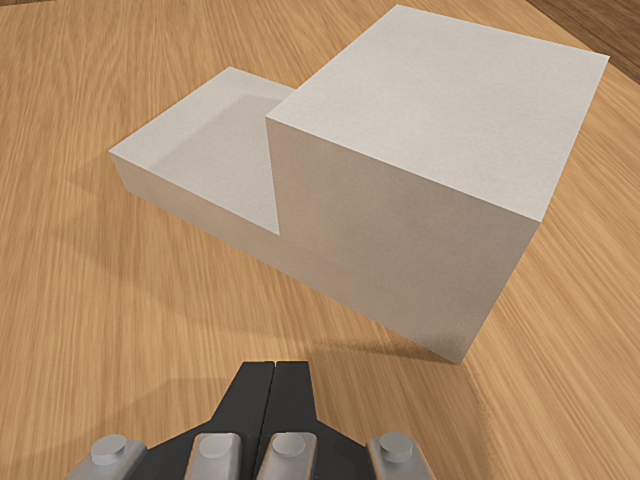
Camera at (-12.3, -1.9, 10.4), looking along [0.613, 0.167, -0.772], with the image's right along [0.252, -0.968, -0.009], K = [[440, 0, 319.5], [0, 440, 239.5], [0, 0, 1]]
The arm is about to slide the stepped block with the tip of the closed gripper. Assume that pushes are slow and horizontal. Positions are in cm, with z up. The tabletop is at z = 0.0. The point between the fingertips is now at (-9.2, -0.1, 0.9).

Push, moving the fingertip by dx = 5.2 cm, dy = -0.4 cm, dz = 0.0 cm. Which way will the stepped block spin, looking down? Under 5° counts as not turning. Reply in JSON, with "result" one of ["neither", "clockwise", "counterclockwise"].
{"result": "neither"}
